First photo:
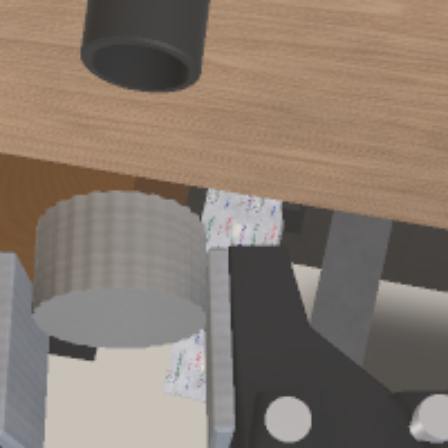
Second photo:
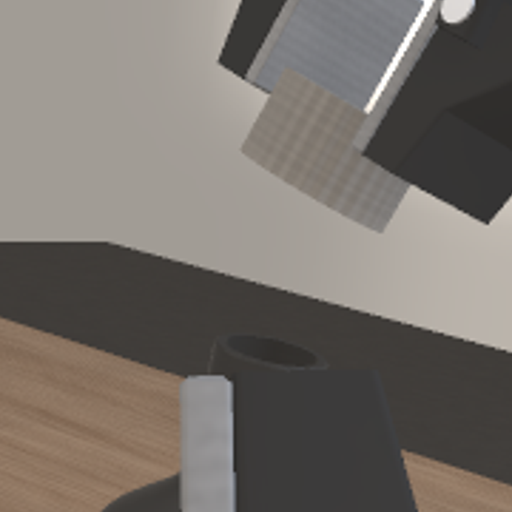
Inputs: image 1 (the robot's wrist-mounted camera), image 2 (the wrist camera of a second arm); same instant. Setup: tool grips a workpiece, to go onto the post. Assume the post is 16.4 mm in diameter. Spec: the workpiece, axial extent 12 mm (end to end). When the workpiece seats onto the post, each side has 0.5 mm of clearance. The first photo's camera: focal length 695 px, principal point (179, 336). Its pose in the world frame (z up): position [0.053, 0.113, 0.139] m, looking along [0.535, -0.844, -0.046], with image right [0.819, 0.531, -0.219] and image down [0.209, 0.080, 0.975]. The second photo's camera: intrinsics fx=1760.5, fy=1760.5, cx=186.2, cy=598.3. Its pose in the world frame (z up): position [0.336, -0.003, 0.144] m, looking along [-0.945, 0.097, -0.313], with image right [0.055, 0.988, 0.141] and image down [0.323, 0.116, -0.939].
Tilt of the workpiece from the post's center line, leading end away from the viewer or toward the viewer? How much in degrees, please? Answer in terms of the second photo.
5 degrees toward
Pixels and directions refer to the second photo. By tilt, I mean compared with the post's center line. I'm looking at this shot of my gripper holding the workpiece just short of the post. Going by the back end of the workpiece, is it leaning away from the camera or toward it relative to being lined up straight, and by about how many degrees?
Away from the camera, 5°
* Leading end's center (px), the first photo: (121, 234)
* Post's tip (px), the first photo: (140, 68)
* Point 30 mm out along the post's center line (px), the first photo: (111, 288)
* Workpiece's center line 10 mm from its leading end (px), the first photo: (120, 304)
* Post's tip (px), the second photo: (271, 350)
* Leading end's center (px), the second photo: (311, 191)
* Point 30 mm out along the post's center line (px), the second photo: (320, 136)
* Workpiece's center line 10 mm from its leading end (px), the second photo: (349, 124)
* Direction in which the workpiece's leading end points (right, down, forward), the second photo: [-0.49, 0.82, 0.29]
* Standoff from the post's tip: 22.7 mm
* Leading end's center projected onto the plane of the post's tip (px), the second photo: (274, 351)
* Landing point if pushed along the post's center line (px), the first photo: (143, 68)
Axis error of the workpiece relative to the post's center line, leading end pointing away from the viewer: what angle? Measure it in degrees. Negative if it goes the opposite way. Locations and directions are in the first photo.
17
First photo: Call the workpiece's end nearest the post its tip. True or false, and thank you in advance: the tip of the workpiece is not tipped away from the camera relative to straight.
False
